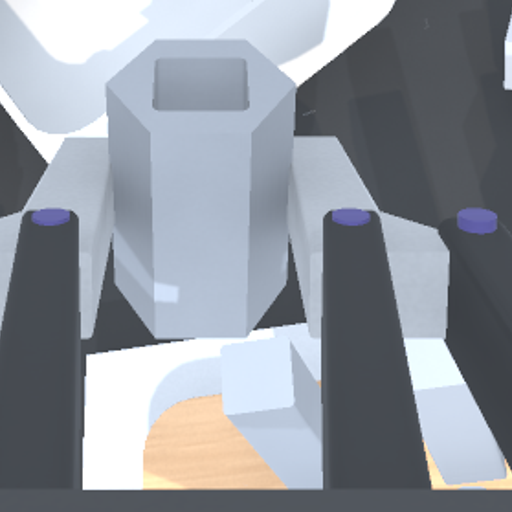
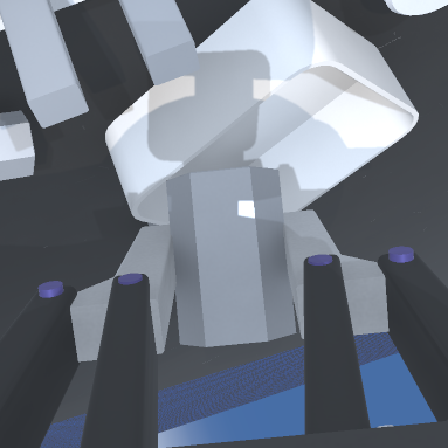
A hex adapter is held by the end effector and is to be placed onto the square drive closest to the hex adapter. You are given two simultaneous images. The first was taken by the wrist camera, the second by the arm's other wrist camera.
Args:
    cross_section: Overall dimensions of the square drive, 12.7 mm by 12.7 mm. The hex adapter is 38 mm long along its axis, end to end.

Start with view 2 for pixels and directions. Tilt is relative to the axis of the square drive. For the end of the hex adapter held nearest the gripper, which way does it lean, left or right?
left

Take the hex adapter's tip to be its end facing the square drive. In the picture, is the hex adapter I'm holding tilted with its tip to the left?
No

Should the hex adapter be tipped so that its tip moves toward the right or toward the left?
Its tip should move toward the left.

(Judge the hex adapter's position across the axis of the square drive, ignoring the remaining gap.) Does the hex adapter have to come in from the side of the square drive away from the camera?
Yes

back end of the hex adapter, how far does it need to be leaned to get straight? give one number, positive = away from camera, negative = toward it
-21.1°

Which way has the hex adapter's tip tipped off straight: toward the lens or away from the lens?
Toward the lens, by 21.1°.
